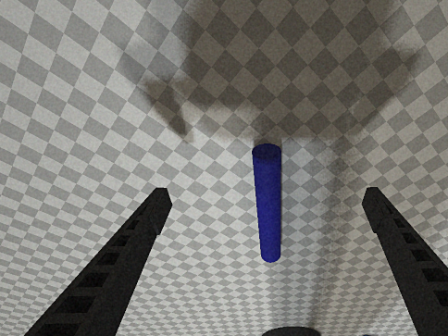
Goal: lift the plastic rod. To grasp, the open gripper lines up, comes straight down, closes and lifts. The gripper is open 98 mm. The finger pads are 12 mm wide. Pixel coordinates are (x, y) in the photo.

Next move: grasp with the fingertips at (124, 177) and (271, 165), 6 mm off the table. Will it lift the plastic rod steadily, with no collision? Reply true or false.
false
